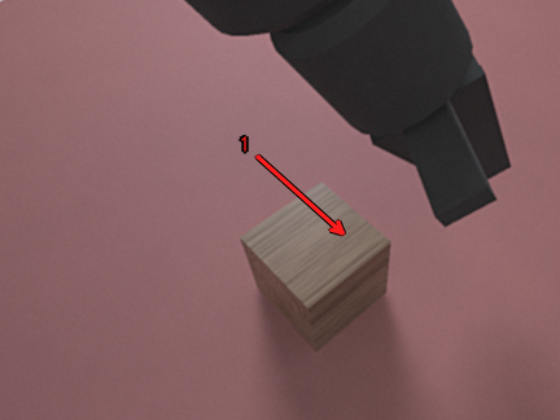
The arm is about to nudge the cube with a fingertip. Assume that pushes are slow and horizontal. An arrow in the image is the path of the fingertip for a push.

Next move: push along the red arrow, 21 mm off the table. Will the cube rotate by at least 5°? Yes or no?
Yes
